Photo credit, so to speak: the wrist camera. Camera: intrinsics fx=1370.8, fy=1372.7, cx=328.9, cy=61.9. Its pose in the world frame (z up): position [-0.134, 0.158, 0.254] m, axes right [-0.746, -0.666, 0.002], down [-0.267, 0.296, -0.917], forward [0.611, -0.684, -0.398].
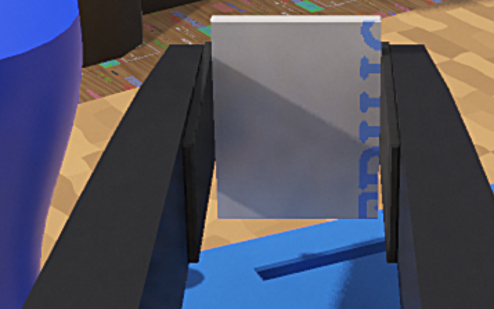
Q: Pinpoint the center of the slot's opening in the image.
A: (336, 255)
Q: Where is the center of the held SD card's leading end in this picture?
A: (297, 216)
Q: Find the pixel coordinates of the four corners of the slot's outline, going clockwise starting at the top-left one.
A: (256, 269), (403, 233), (412, 243), (264, 279)
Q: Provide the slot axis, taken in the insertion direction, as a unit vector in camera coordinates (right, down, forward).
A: [0.00, 0.92, 0.40]
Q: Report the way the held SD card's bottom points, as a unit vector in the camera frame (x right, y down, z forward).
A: [0.00, 0.92, 0.40]
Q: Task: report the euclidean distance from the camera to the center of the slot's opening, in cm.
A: 21.3 cm
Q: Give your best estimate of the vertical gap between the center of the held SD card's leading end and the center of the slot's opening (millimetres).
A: 8 mm
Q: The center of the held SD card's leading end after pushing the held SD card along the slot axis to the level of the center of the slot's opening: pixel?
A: (298, 260)
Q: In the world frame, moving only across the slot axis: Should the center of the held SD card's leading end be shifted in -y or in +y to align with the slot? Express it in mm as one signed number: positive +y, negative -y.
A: -5
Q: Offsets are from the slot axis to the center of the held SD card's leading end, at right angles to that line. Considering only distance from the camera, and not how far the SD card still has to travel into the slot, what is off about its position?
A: It is too close to the camera
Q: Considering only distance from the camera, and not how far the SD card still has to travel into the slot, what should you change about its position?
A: Move it farther from the camera
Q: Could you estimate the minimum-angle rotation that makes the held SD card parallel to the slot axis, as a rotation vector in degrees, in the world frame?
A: [0, 0, 0]
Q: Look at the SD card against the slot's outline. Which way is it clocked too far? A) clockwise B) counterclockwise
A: A
